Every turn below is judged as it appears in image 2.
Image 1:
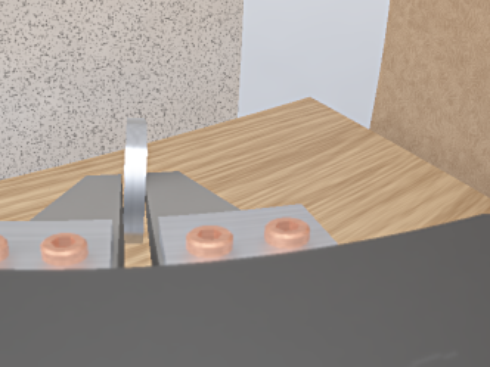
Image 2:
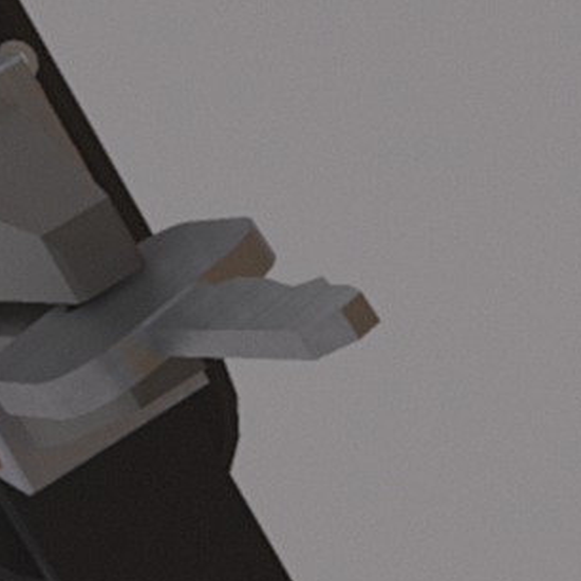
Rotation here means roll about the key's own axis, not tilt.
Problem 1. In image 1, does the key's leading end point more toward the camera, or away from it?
away
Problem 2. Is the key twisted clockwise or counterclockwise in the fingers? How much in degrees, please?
counterclockwise, 5°
